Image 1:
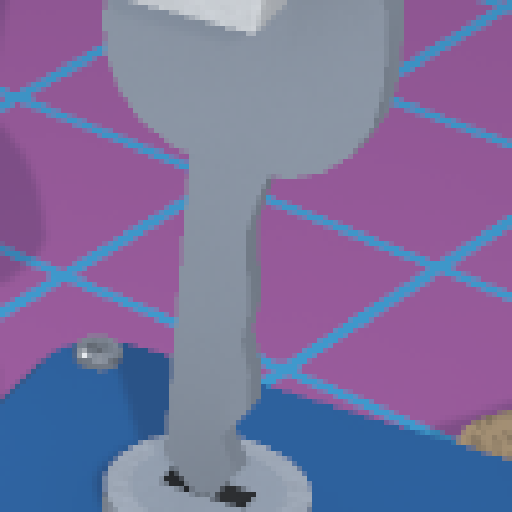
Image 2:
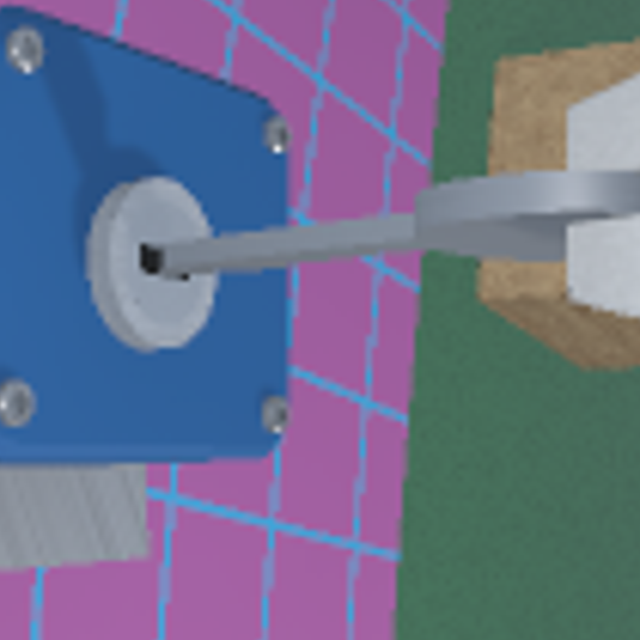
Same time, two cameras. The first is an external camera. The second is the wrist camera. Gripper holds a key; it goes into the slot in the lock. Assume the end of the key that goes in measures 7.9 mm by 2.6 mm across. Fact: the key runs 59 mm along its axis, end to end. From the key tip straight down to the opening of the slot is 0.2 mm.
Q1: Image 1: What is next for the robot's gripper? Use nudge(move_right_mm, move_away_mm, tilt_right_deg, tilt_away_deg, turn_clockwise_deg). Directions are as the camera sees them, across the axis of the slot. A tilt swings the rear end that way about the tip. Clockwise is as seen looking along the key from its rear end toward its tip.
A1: nudge(0.0, 0.0, 0, 0, 0)
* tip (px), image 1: (208, 486)
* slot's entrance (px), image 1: (208, 488)
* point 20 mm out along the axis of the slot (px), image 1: (226, 295)
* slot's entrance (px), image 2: (165, 262)
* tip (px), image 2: (166, 262)
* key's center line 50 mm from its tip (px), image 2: (597, 216)
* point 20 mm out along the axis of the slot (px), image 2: (318, 243)
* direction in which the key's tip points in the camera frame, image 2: [-0.93, 0.00, 0.36]
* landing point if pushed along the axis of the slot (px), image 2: (165, 263)
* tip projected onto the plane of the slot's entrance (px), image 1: (207, 488)
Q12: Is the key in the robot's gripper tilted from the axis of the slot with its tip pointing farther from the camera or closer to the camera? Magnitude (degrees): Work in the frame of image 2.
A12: 0 degrees
